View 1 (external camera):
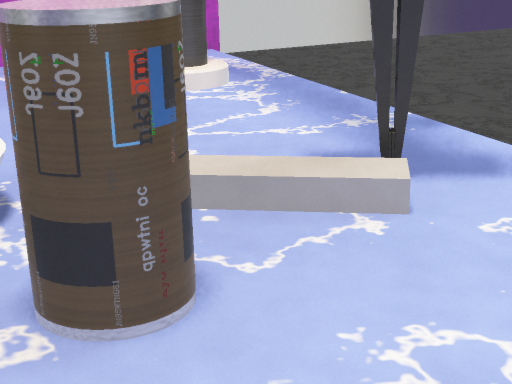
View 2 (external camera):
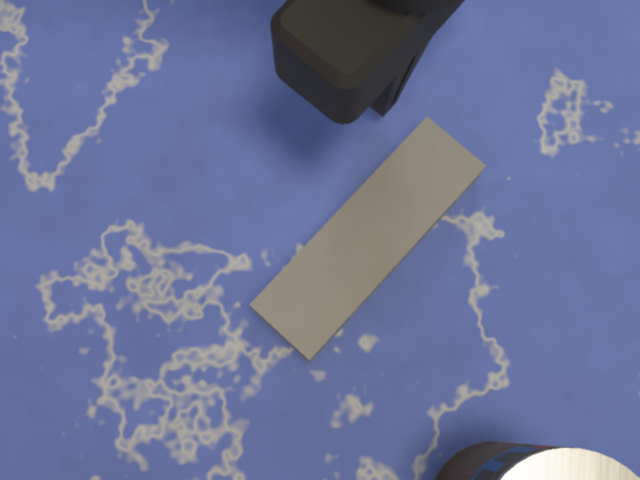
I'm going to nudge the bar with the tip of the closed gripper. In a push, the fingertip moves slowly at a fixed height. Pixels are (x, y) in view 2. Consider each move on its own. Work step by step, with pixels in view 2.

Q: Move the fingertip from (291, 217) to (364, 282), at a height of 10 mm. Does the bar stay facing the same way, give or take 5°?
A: Center of mass: (369, 238)
Looking along the push, its line passes 19 mm right of the center of mass.
Pushing on the right turns it counterclockwise.
Answer: No

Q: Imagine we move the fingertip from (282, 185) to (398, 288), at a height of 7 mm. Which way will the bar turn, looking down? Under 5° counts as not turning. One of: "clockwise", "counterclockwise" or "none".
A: Center of mass: (369, 238)
Looking along the push, its line passes 9 mm right of the center of mass.
Pushing on the right turns it counterclockwise.
Answer: counterclockwise

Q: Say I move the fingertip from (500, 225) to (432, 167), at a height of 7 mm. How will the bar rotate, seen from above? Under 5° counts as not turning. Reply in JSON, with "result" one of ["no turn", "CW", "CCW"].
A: Center of mass: (369, 238)
Looking along the push, its line passes 52 mm right of the center of mass.
Pushing on the right turns it counterclockwise.
Answer: {"result": "CCW"}
